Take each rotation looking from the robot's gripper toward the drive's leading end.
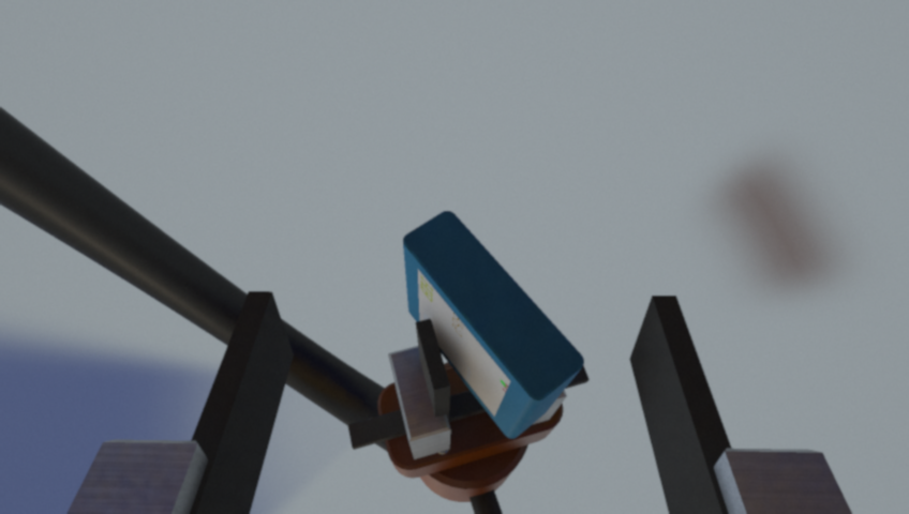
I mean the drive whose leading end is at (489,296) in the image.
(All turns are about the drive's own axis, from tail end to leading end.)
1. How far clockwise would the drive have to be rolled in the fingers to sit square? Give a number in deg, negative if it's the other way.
-22

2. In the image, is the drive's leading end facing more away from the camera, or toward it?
Toward

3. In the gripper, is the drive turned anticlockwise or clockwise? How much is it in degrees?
Clockwise, 22°
